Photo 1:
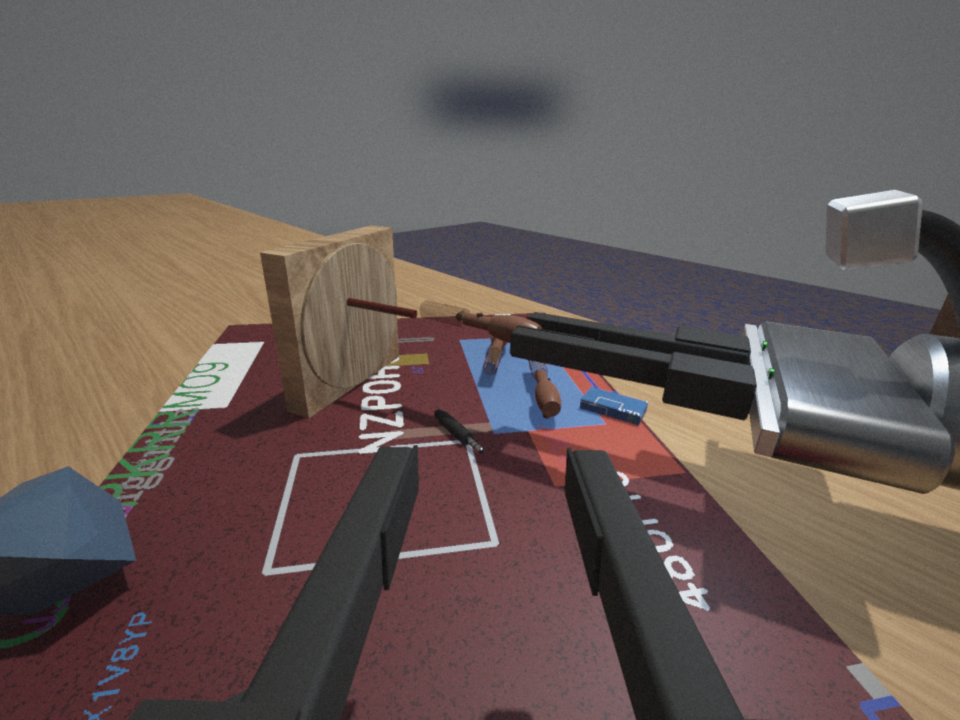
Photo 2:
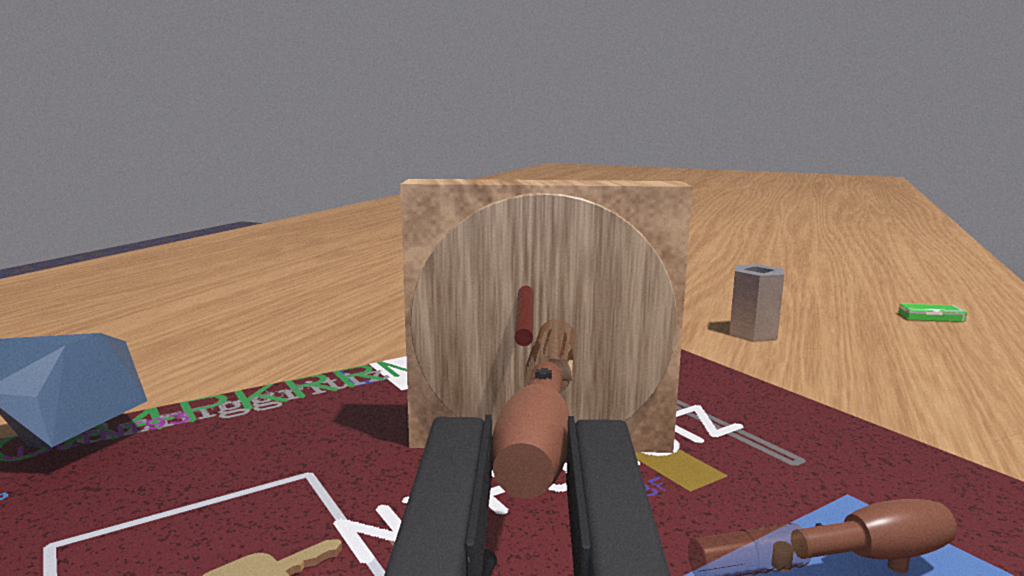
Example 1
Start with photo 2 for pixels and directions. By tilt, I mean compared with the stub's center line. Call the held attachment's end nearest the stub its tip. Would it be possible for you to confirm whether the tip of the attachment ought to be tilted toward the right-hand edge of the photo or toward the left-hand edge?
It ought to be tilted toward the left-hand edge.

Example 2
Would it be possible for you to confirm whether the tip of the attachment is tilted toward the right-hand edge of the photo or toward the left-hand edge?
It is tilted toward the right-hand edge.

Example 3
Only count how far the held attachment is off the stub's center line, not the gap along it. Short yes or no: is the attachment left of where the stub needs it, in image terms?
No

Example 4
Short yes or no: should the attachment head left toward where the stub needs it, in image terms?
Yes
